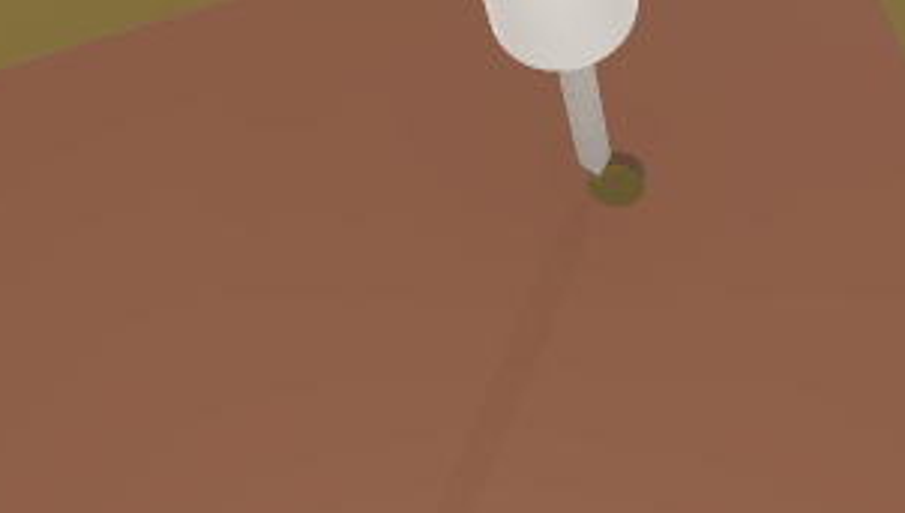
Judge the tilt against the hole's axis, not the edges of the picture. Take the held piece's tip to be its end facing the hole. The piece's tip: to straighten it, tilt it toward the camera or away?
Toward, by 2°.

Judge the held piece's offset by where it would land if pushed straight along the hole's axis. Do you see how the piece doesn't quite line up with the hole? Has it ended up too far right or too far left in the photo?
It's ended up too far left.

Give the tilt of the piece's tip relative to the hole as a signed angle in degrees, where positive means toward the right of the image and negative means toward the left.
+8°

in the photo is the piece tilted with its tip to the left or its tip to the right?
right

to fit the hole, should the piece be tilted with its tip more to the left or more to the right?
left
